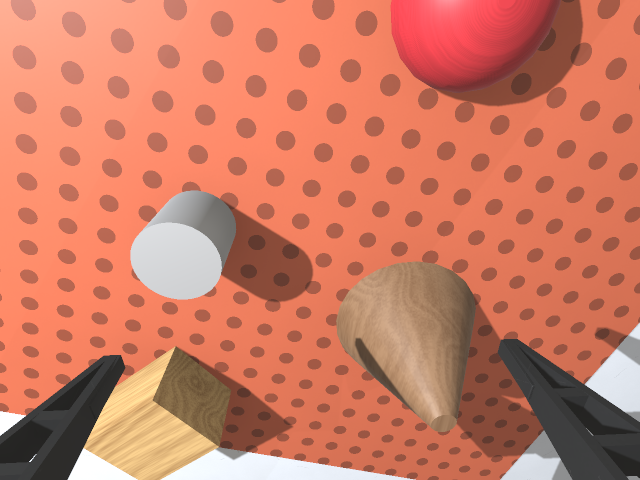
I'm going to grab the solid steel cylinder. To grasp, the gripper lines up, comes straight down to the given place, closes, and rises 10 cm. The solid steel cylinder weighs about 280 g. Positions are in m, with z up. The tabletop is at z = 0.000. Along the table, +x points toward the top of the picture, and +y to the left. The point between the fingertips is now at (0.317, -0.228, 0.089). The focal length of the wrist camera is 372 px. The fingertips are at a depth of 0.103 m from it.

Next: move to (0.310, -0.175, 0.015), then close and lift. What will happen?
It's held firmly, and lifts cleanly.
